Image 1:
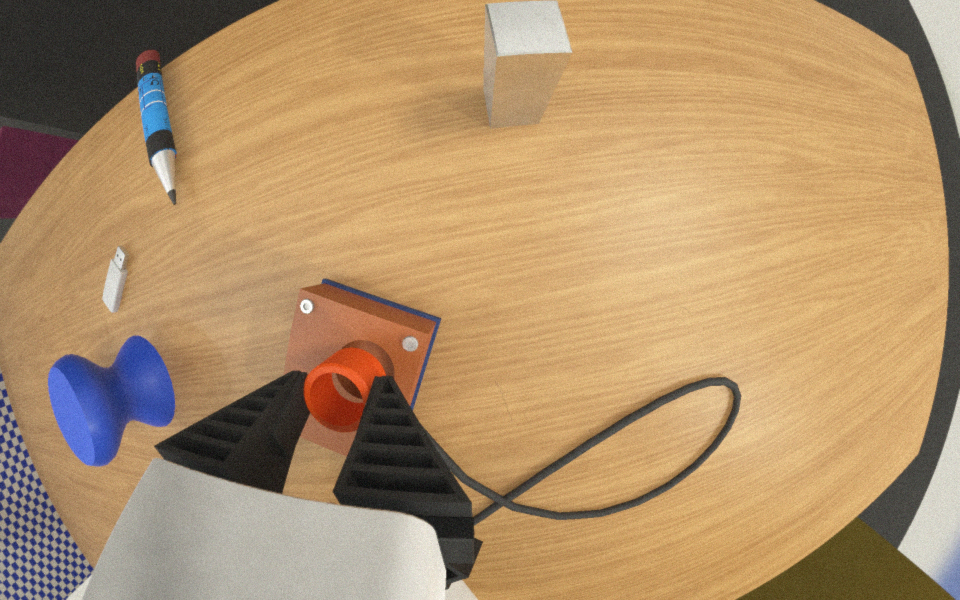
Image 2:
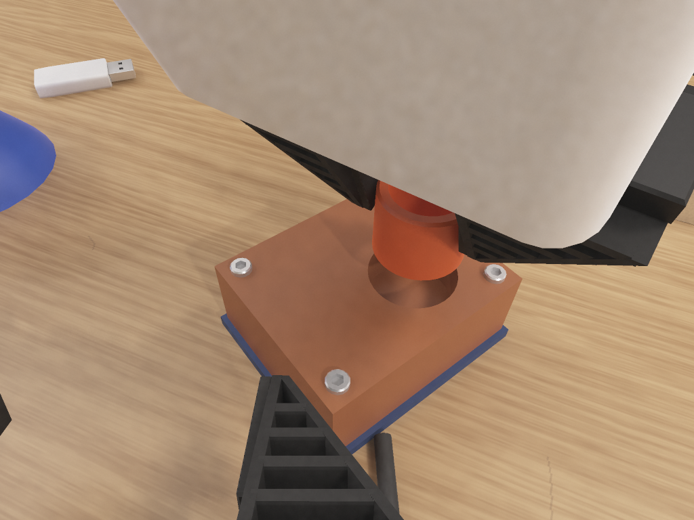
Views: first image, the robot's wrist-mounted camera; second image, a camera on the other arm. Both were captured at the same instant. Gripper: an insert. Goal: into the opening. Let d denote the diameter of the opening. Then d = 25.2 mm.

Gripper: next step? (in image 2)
It's lined up and straight, so guide it straight in.

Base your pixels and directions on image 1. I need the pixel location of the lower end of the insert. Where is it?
x=355, y=379

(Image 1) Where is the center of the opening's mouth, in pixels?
x=364, y=370

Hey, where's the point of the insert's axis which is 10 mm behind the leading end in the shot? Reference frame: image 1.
x=345, y=389

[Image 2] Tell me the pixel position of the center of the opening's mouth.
x=412, y=271

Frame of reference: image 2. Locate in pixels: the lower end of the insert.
x=418, y=244

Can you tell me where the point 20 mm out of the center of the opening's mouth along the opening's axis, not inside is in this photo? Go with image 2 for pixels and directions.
x=421, y=220

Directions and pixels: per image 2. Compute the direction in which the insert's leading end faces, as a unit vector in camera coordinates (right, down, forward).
[-0.02, 0.66, 0.75]

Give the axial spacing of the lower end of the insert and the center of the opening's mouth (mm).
10.9

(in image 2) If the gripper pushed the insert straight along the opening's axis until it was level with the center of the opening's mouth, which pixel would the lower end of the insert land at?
x=413, y=271

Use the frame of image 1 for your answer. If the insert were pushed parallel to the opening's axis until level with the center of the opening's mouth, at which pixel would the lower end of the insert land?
x=364, y=370

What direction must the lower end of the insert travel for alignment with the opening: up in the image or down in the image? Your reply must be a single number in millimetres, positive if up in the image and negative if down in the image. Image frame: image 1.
-0.3
